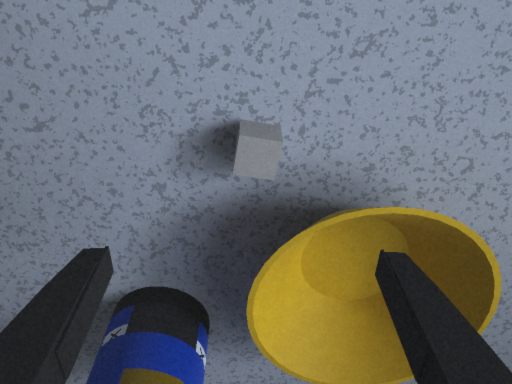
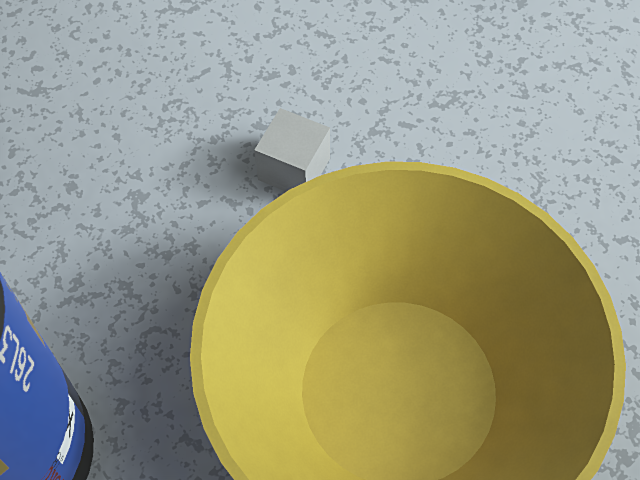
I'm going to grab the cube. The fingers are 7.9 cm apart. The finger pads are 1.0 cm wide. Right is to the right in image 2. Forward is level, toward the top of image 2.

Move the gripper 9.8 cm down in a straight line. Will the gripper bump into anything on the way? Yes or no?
No
